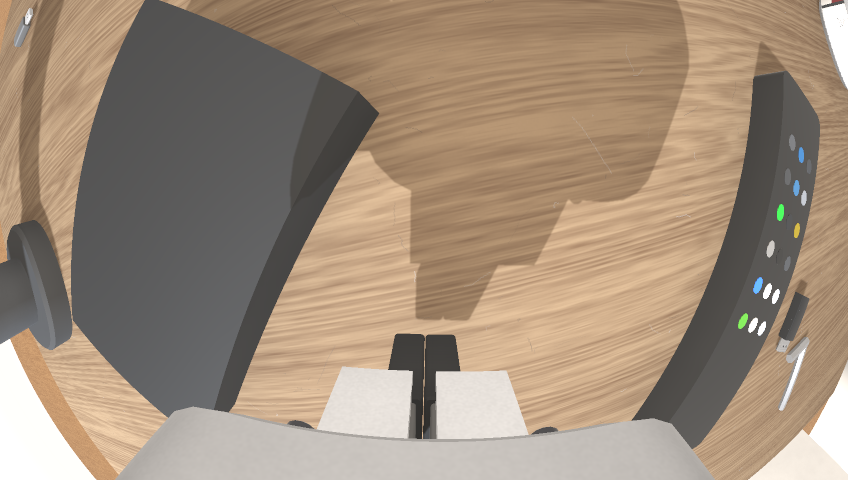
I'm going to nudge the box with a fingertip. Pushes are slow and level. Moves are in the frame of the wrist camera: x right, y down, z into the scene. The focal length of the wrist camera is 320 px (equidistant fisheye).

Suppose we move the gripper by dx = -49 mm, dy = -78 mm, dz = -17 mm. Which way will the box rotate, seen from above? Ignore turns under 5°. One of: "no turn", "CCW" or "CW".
CCW
